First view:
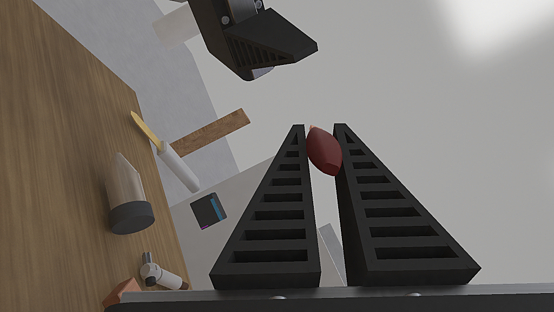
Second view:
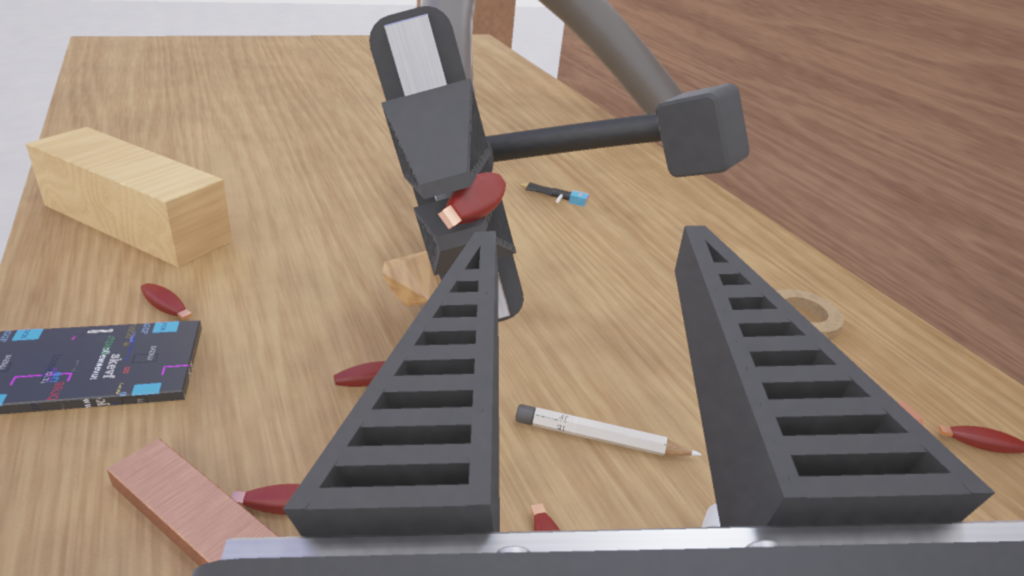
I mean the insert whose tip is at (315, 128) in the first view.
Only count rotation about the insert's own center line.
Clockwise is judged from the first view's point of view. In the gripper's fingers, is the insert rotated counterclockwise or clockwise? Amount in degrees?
Clockwise, 22°
